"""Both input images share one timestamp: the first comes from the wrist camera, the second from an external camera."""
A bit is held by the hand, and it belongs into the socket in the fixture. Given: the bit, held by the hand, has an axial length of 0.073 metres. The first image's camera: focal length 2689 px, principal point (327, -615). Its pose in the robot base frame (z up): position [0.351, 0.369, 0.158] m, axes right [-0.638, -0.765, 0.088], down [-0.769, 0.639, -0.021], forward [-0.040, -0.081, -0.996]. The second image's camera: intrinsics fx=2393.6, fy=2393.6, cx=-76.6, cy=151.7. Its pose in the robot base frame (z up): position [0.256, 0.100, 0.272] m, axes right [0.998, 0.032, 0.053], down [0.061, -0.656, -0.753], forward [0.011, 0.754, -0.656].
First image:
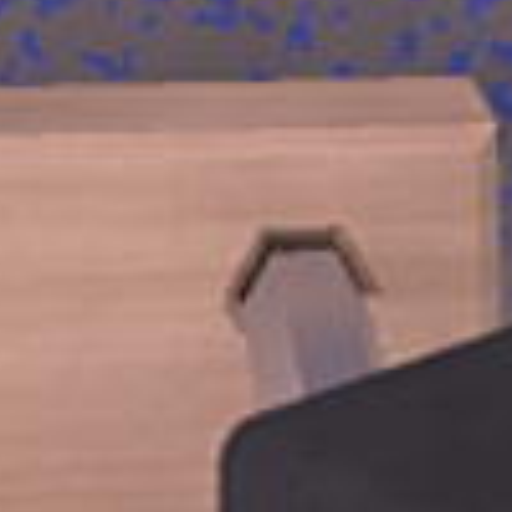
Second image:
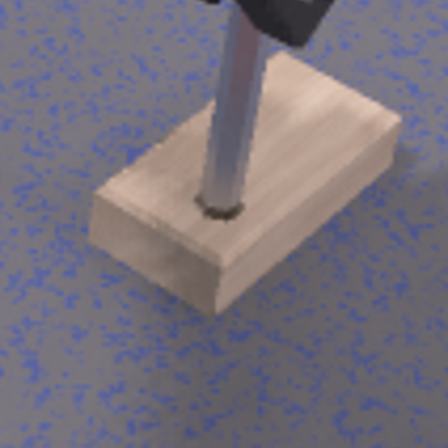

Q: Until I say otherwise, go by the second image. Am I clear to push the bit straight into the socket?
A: Yes. It's lined up and straight, so guide it straight in.
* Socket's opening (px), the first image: (302, 299)
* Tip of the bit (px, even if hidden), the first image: (303, 305)
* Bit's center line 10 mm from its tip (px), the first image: (319, 369)
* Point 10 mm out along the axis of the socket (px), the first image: (318, 362)
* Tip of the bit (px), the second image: (219, 198)
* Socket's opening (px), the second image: (218, 203)
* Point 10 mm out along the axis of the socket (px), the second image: (226, 157)
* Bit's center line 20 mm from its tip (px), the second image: (236, 104)
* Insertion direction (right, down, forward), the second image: [-0.05, 0.75, 0.66]
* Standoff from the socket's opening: 1 mm
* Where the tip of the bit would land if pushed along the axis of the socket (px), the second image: (218, 203)
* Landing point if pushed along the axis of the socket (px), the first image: (301, 298)
